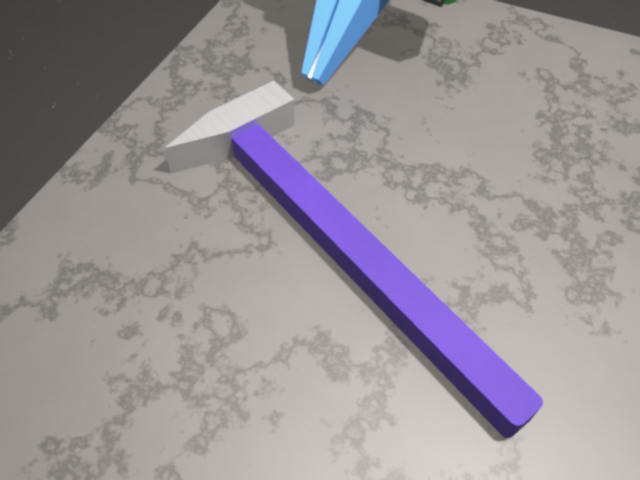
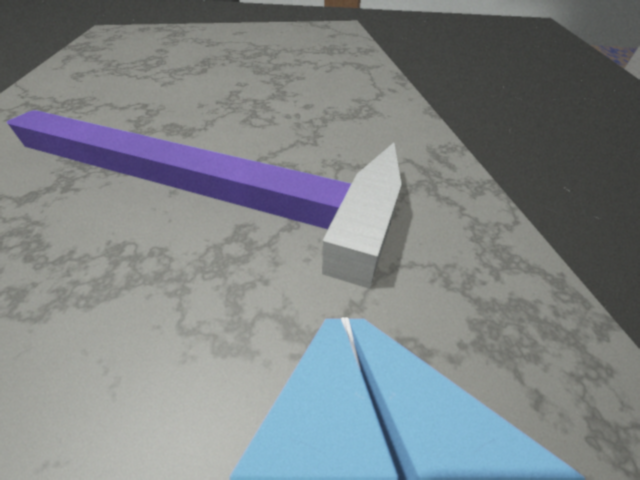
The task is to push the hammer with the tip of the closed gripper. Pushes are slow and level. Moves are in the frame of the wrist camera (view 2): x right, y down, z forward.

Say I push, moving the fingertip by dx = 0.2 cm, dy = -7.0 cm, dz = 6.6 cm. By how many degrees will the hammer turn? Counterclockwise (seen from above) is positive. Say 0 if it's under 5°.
20
